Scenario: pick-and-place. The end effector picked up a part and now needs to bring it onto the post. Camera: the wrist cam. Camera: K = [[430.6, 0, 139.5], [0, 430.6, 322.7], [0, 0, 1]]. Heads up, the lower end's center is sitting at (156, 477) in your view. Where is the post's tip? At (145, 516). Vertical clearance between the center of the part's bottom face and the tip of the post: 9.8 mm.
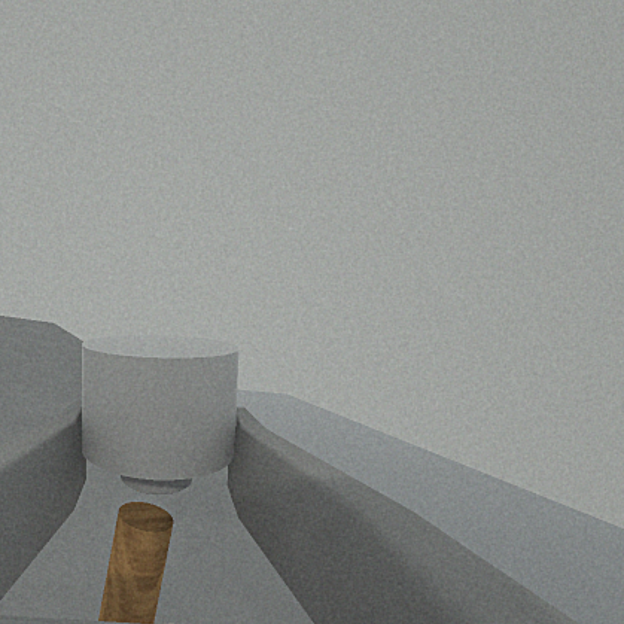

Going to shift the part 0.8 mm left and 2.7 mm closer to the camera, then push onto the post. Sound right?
Not yet. Swing the part's rear end 9 deg right and 3 deg farther from the camera, pivoting on its lower end. Then make that move, and slide it straight on.
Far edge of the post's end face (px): (148, 503)
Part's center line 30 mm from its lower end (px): (159, 368)
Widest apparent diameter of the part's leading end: 71 px
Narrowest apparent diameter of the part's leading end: 32 px
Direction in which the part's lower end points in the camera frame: [-0.02, 1.00, 0.09]
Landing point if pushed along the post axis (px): (149, 511)
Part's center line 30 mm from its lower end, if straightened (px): (176, 369)
